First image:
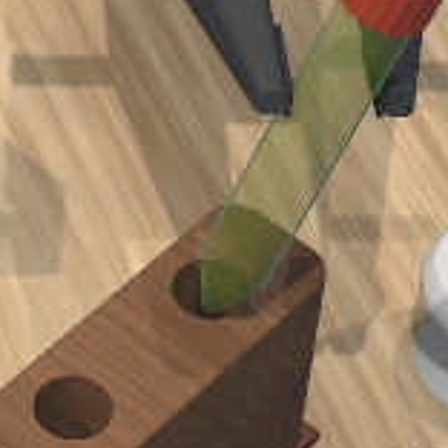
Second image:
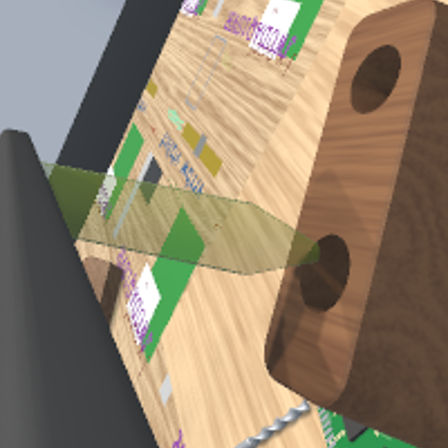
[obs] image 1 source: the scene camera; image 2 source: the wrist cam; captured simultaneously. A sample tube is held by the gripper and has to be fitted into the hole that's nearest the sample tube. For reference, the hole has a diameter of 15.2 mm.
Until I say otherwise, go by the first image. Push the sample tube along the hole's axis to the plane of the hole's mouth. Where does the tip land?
(211, 307)

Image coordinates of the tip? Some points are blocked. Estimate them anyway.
(211, 305)

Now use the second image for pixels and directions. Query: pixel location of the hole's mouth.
(324, 272)

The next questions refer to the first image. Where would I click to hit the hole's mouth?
(210, 289)

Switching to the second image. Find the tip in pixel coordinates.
(316, 252)

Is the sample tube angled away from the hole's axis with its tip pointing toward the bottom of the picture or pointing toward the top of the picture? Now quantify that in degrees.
up, 11°

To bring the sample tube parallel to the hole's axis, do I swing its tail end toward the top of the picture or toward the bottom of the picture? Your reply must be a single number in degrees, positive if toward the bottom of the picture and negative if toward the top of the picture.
-11

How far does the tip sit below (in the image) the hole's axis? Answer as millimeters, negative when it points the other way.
-3.1

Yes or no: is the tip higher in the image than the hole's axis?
yes

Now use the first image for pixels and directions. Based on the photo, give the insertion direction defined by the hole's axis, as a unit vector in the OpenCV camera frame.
[-0.01, 0.72, 0.69]

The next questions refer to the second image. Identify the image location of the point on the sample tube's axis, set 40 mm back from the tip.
(110, 210)

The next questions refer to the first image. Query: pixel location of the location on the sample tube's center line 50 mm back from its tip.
(304, 140)

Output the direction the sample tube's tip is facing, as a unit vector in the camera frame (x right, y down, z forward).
[-0.28, 0.69, 0.67]

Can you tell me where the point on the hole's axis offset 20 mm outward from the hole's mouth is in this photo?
(218, 222)

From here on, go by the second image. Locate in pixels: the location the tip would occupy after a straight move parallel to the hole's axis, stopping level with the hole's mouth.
(319, 253)

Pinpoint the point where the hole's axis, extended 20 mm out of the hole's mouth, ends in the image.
(225, 232)

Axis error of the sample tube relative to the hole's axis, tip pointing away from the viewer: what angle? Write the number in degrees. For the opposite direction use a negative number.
-10

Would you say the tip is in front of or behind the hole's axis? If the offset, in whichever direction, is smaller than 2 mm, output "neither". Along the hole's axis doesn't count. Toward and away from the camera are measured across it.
behind

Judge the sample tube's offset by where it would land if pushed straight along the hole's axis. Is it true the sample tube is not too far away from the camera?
No
